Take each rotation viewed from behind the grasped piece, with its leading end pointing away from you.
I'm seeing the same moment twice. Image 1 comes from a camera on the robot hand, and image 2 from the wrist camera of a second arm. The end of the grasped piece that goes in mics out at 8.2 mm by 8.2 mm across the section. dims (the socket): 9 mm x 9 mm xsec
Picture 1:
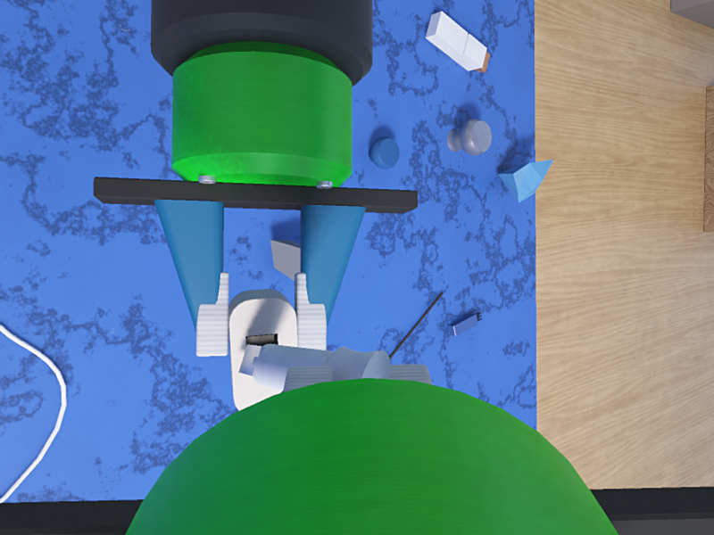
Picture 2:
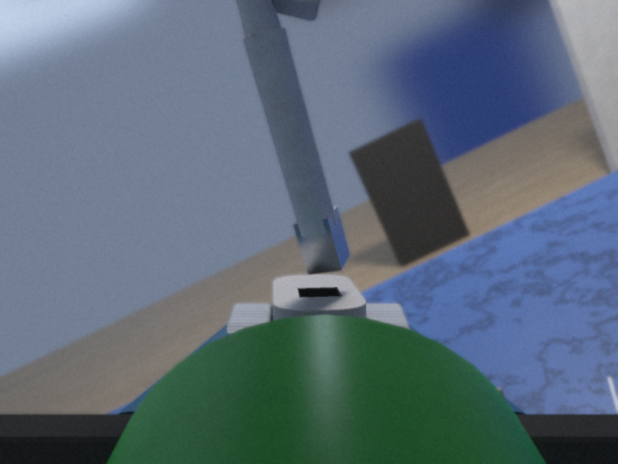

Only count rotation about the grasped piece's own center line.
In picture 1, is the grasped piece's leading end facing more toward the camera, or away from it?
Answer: away

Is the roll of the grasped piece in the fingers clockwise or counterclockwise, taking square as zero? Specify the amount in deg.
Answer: clockwise, 19°
